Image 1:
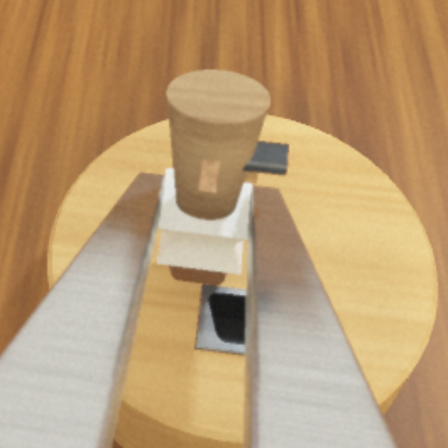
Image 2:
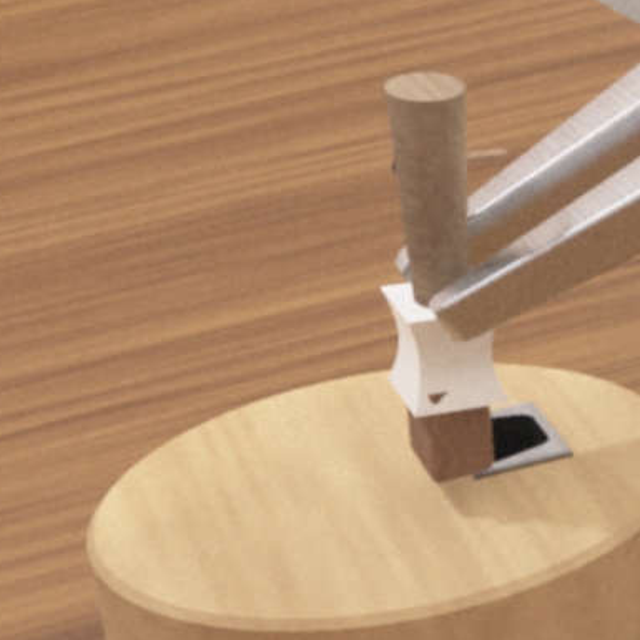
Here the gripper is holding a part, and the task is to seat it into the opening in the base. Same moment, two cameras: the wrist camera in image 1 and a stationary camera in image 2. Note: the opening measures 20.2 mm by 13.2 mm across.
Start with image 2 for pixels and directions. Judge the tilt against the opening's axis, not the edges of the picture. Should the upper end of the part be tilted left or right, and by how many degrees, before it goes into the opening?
Left, 4 degrees
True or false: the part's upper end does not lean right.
false
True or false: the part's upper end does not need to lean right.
true
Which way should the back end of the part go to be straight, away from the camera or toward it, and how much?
Toward the camera, 2 degrees.
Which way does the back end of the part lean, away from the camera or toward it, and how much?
Away from the camera, 2 degrees.
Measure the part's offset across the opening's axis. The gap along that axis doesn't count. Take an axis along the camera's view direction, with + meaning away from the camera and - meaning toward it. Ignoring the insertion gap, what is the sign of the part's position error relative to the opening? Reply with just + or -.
-
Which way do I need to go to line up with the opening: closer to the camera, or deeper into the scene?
Deeper into the scene.
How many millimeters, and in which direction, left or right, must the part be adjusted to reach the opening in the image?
8.9 mm, right
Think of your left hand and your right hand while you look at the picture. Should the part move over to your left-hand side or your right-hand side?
It should move over to the right-hand side.
